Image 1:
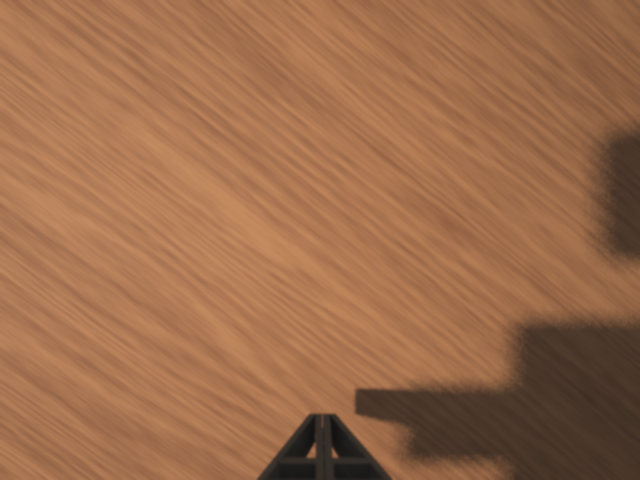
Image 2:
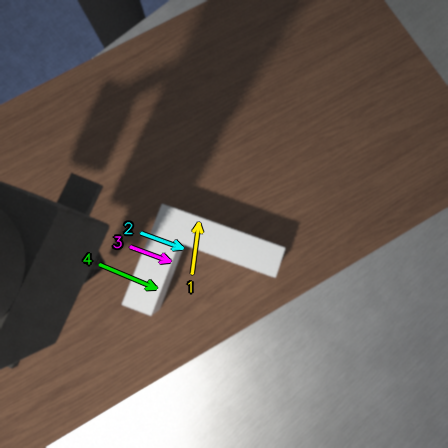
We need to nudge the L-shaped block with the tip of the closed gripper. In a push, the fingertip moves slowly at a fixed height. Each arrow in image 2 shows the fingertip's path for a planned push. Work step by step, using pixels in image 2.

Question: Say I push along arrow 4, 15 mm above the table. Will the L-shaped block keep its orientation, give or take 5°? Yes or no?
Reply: Center of mass: (195, 252)
Path: (100, 264) to (155, 288)
Looking along the push, its line passes 44 mm right of the center of mass.
Pushing on the right turns it counterclockwise.
Answer: No
